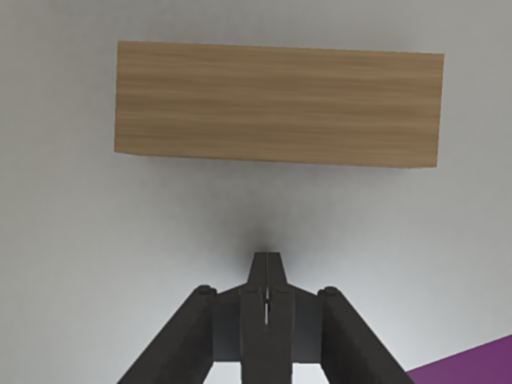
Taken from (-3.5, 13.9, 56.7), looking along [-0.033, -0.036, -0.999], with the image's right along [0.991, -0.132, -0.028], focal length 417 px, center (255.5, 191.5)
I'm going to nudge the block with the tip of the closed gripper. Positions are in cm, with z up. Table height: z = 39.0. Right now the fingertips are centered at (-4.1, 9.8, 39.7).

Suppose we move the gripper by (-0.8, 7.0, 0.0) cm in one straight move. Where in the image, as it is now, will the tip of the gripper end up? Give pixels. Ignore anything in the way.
(224, 108)

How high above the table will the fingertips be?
0.7 cm

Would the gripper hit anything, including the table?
Yes.

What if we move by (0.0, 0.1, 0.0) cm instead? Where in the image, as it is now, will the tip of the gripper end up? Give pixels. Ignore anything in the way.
(266, 273)

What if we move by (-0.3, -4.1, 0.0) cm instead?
(273, 373)

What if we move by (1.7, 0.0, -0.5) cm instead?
(306, 268)

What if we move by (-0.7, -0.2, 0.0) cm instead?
(250, 283)
